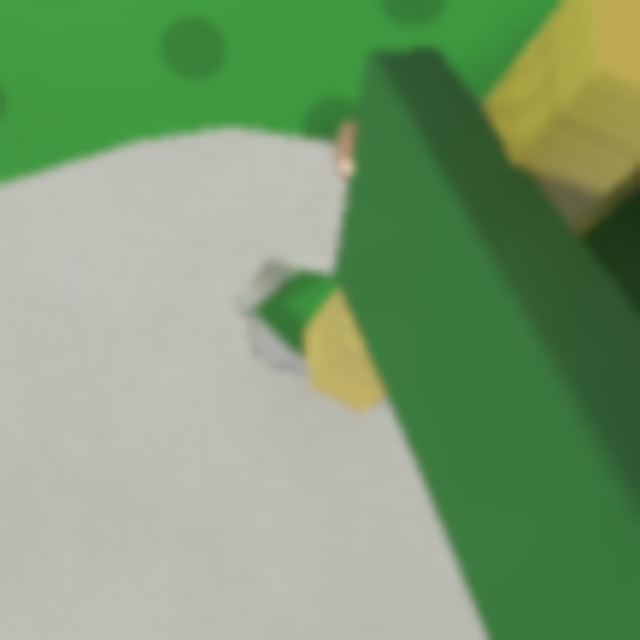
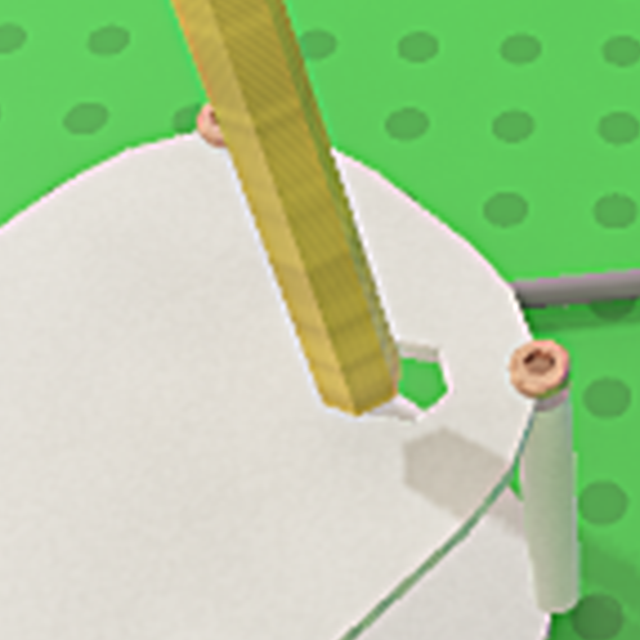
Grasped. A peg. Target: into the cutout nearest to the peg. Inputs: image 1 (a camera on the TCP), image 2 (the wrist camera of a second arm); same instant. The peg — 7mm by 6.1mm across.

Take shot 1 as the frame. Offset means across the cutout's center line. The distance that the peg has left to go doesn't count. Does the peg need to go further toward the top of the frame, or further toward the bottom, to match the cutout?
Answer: Further toward the top
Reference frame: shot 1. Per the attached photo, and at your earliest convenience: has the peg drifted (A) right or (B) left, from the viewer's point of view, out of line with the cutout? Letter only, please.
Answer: A
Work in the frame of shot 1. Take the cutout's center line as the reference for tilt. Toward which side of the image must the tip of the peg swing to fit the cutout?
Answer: Left
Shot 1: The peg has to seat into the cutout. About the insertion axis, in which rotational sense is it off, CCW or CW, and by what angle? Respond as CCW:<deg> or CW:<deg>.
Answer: CW:16.6
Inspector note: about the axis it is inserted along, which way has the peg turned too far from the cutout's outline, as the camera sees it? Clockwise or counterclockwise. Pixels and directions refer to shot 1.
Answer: clockwise
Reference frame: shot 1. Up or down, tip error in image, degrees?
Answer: Up 3.1°
